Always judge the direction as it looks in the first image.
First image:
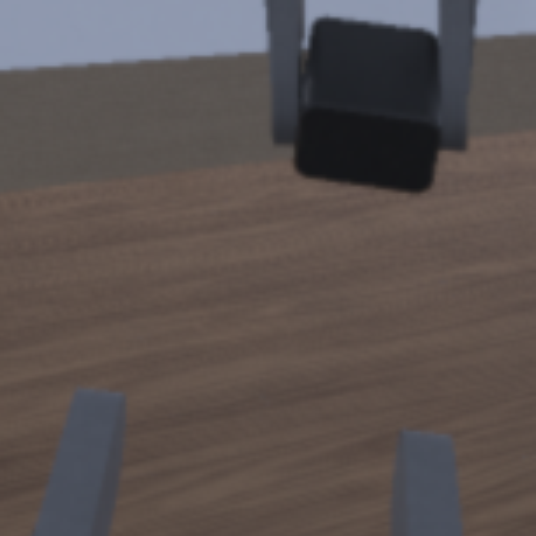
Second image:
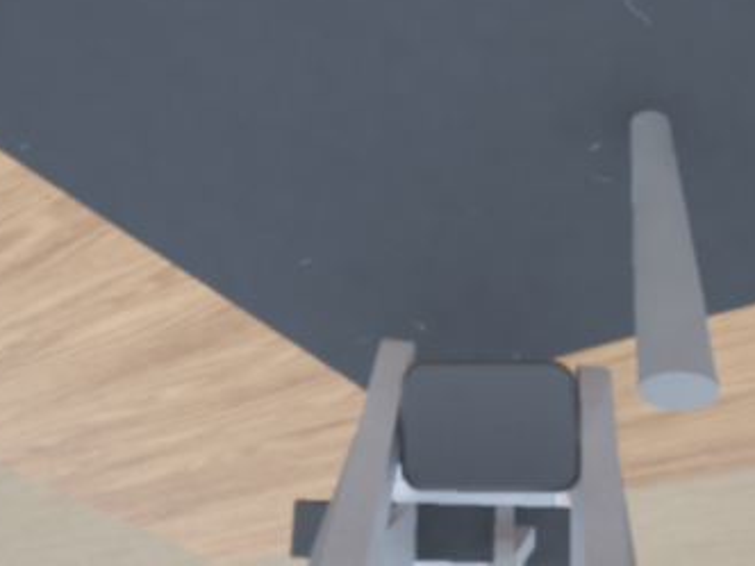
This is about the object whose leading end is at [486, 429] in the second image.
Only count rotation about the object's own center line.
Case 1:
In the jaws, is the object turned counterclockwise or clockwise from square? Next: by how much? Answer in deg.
clockwise, 7 degrees
